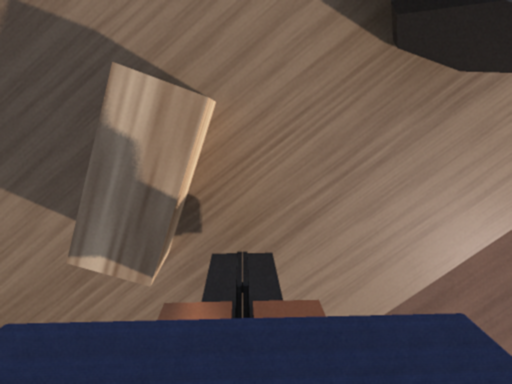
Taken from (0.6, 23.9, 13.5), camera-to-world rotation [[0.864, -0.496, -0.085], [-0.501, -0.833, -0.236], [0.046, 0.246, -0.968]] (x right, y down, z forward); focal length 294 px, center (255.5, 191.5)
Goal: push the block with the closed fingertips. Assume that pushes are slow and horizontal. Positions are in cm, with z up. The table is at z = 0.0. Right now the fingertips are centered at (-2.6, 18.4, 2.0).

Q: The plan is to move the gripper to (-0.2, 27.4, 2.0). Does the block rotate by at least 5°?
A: Yes.
